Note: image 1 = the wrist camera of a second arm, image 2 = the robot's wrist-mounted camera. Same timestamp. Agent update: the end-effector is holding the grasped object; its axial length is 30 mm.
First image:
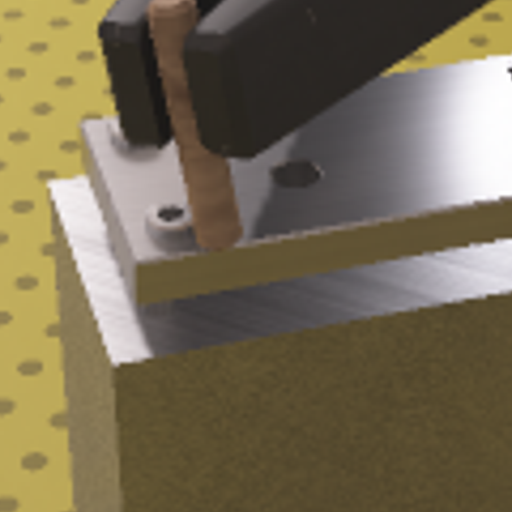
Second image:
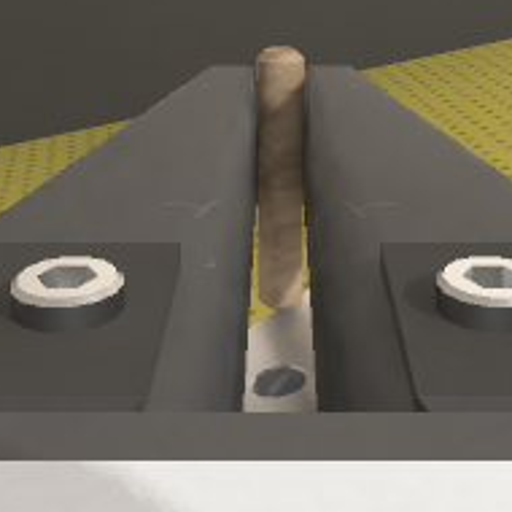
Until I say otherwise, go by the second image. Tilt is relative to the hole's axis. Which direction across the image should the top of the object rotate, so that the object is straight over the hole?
Left

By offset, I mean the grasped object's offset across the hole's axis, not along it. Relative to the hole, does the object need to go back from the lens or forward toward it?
Forward toward the lens, 16.3 mm.

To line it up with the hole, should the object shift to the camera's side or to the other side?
the camera's side

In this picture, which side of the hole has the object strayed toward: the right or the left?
It has strayed toward the right.

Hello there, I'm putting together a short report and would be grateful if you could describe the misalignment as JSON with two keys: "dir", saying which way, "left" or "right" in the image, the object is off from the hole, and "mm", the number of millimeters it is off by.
{"dir": "right", "mm": 1.8}

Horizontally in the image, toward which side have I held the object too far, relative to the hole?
The right.
